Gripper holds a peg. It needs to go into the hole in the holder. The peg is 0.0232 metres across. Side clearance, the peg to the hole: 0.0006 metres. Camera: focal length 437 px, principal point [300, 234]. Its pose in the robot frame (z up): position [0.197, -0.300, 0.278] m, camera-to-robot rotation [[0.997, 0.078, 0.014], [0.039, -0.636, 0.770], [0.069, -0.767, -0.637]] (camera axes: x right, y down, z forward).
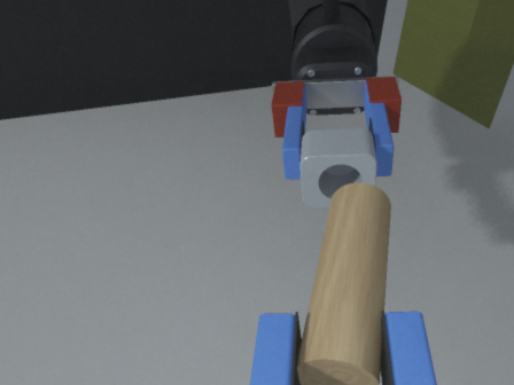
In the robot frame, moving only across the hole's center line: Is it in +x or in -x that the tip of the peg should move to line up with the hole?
-x

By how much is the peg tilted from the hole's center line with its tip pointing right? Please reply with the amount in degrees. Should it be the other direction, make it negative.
9

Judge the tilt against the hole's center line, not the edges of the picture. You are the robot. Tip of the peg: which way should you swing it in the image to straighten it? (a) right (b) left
b

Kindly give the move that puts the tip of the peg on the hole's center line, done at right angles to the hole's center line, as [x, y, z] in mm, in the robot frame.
[-1.5, 1.6, -36.1]

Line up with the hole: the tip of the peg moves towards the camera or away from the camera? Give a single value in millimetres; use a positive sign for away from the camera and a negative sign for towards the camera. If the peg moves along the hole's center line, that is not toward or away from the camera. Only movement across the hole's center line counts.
35.2

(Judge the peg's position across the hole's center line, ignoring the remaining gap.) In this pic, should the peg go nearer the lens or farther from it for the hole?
Farther

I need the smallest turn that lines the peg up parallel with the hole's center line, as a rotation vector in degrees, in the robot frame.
[-5, 0, 8]

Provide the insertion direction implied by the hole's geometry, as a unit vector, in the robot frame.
[0.00, 1.00, 0.04]

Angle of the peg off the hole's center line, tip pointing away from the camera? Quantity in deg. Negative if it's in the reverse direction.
-3

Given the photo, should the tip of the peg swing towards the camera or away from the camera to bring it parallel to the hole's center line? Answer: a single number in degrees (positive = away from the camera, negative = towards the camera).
3
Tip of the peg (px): [360, 206]
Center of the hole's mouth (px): [340, 183]
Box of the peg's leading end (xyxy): [330, 182, 391, 227]
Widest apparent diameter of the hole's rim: 44 px
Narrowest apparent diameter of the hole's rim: 36 px
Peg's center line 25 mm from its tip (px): [353, 254]
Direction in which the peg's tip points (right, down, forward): [0.18, -0.71, 0.68]
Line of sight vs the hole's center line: 35°
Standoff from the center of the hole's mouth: 66.0 mm
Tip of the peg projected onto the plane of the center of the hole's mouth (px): [352, 123]
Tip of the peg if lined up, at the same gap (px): [344, 269]
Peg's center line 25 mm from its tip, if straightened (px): [364, 251]
